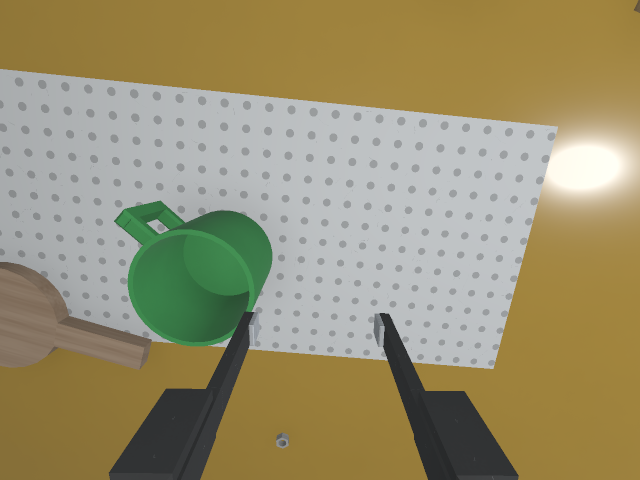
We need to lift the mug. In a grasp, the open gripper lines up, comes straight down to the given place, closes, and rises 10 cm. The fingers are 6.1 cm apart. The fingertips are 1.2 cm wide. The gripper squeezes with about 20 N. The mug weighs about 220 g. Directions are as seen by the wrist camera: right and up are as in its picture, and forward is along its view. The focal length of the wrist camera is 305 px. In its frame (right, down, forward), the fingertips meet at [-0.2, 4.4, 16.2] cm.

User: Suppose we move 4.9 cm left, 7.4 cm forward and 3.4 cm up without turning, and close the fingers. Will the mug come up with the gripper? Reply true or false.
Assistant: true

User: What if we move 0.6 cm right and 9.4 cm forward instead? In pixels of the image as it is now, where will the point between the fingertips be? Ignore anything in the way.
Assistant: [325, 291]

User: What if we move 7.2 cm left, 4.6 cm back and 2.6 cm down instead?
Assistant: [127, 422]

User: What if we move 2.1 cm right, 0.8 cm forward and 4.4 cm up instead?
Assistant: [355, 238]

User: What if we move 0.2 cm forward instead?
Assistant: [316, 320]

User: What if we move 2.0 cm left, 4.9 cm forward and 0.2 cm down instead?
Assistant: [288, 306]

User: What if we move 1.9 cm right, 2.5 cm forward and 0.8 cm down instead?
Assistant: [348, 324]
